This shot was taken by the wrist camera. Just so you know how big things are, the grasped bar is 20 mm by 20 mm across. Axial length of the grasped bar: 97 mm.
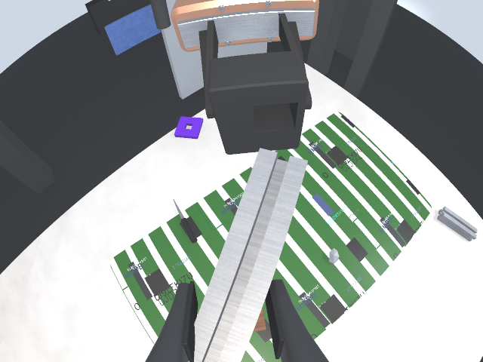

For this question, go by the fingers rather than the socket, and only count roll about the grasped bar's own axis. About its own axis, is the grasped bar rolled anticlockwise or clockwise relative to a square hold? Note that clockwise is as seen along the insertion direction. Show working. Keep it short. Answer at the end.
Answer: Across its tip, its midline runs from [260, 159] to [305, 171]
Square in the fingers, that would run from [261, 157] to [304, 172]
So it's rolled about 10° anticlockwise
Answer: anticlockwise

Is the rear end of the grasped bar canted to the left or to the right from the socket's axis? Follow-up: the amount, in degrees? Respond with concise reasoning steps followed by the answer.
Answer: Tip at [282, 165]
50 mm back along its center line: [244, 278]
If it were straight, that would be at [296, 283]
The difference has a component of 51.8 px to the left
At about 2.65 px/mm, that's 51.8 / 2.65 = 19.5 mm
Its rear end leans asin(19.5 / 50) = 23° that way, so its tip points to the right
Answer: left, 23°

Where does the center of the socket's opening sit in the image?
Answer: [275, 118]

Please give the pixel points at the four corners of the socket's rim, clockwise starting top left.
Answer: [252, 106], [298, 102], [294, 129], [255, 133]

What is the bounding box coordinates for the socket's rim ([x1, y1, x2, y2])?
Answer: [252, 102, 298, 133]

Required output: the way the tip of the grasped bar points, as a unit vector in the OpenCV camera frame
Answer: [0.34, -0.88, 0.33]

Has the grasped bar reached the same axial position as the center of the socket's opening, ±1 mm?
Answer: no

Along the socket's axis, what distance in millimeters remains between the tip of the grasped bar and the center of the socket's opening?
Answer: 26.2 mm

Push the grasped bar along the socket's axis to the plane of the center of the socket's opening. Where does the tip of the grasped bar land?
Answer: [275, 118]
